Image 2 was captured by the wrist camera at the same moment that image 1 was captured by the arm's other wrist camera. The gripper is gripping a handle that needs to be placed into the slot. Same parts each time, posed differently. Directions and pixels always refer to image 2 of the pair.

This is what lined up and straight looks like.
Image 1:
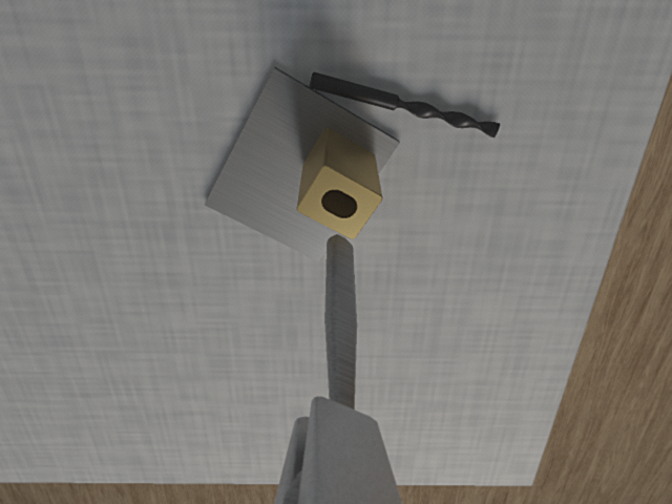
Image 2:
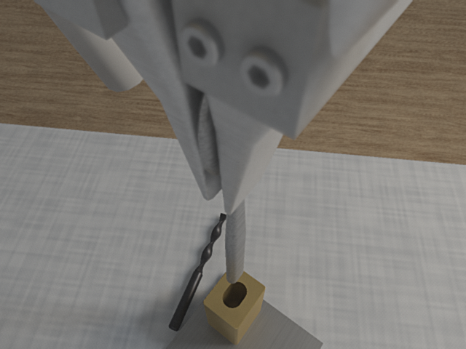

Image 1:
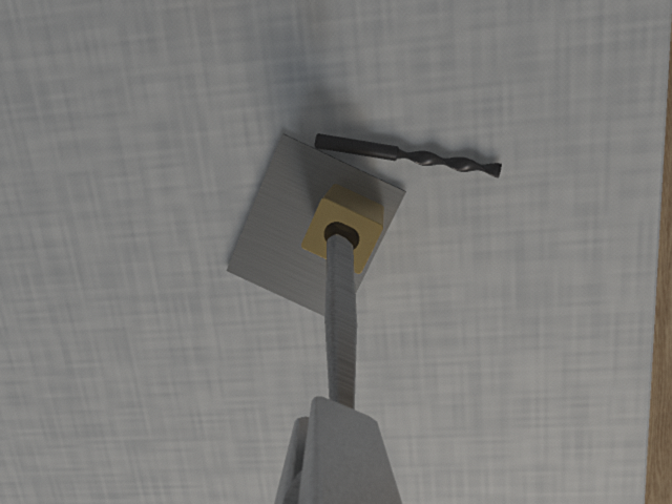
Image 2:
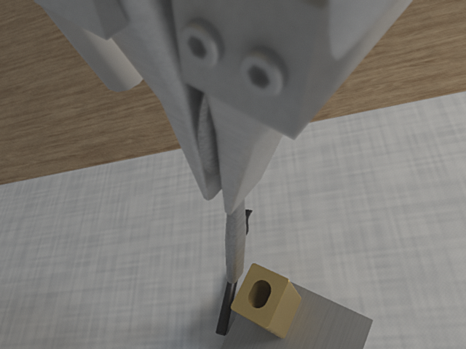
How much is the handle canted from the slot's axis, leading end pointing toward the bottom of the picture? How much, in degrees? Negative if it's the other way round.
4
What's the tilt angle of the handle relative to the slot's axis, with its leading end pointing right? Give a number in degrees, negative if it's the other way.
-17
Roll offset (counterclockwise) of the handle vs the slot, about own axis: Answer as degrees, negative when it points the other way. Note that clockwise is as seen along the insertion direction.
-7
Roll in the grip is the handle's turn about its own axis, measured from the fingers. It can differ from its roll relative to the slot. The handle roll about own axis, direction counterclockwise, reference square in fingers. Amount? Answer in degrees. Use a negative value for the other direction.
0
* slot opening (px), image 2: (259, 293)
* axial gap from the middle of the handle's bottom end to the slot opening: 28.9 mm

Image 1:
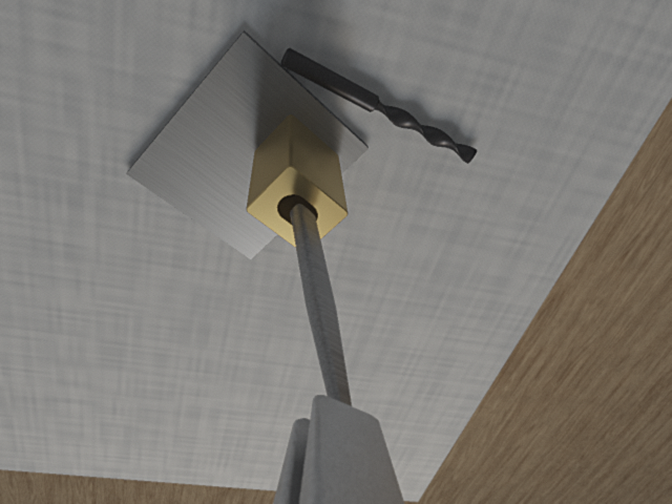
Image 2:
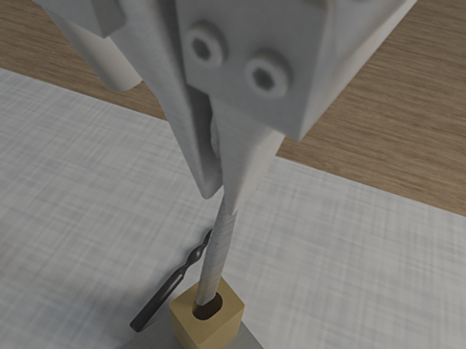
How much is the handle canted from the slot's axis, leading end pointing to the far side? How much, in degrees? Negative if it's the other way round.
-5
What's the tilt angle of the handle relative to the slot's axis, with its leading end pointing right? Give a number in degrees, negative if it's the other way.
-6
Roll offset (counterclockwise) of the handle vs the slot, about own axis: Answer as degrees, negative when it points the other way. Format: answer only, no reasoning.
-1
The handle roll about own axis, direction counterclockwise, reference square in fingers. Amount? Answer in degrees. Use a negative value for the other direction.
-14
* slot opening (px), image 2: (207, 305)
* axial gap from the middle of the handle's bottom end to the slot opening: 1.4 mm

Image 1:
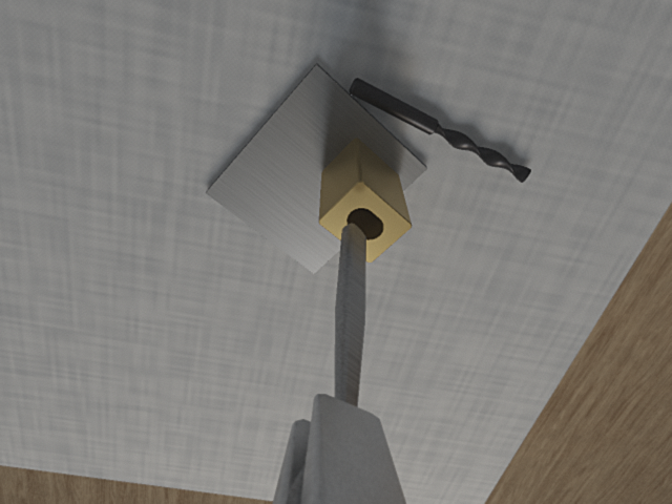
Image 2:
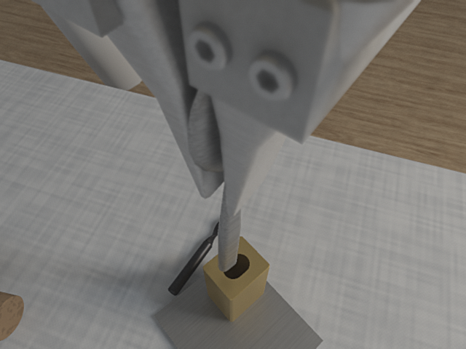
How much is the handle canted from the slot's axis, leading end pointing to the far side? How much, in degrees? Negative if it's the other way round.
3
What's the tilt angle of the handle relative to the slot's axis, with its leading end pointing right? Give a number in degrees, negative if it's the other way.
-2
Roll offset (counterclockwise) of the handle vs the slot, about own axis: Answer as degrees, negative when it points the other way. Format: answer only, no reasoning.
-2
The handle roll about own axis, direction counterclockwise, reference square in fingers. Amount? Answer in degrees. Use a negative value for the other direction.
-14
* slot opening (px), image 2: (236, 266)
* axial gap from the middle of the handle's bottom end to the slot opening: 11.7 mm
